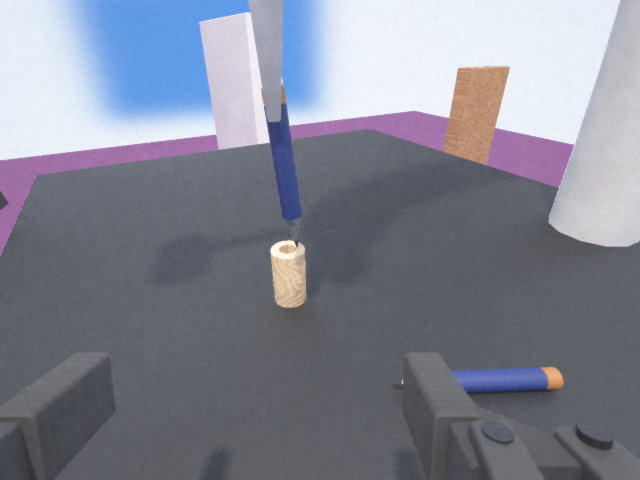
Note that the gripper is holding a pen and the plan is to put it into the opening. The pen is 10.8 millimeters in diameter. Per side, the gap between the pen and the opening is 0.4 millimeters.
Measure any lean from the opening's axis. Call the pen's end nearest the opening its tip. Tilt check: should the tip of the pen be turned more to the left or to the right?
left

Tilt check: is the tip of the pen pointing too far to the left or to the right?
right

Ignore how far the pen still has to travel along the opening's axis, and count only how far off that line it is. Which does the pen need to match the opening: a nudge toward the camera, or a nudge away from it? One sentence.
It needs a nudge away from the camera.

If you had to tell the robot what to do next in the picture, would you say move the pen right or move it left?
I'd say move it left.

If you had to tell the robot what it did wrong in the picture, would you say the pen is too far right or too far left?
I'd say it's too far right.

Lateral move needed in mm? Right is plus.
-6 mm
